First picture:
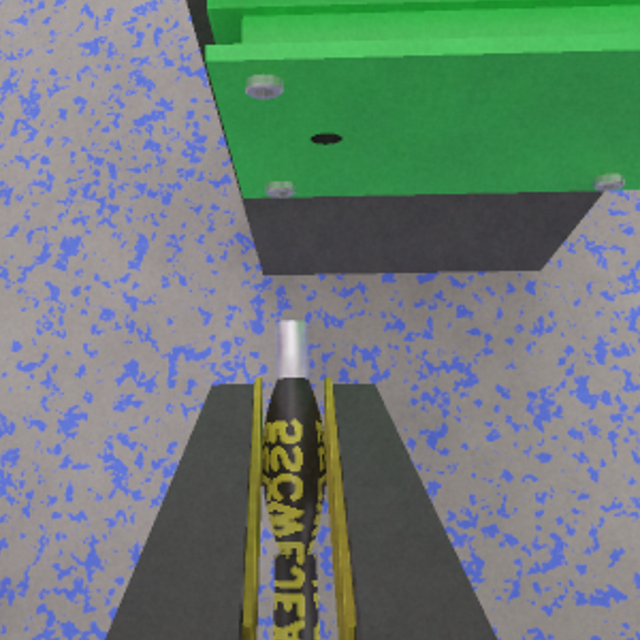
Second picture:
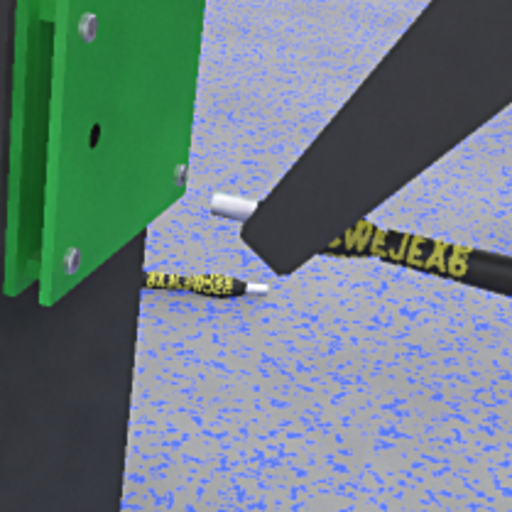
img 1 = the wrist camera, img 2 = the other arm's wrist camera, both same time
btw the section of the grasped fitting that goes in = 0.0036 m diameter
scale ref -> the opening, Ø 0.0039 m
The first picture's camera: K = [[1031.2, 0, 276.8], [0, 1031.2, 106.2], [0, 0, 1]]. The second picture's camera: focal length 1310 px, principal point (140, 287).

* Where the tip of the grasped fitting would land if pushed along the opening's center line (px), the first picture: (289, 151)
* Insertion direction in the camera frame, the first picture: [-0.01, -0.93, 0.38]
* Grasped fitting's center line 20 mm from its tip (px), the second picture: (351, 236)
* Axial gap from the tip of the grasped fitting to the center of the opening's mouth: 21.1 mm
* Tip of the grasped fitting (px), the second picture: (214, 202)
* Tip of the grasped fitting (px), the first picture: (291, 322)
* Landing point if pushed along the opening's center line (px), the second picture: (79, 170)
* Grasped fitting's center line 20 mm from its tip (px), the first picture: (294, 508)
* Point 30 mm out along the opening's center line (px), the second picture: (288, 179)
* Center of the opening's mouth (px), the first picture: (326, 139)

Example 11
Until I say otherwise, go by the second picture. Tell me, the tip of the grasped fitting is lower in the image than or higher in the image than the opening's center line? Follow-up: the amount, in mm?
5.4 mm lower

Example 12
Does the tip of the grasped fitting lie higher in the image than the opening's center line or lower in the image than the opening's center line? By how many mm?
5.4 mm lower
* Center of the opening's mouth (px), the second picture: (94, 135)

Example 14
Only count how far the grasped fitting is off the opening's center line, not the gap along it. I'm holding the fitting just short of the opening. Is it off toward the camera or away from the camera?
It's off toward the camera.

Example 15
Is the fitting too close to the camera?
Yes.
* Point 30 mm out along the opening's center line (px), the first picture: (333, 397)
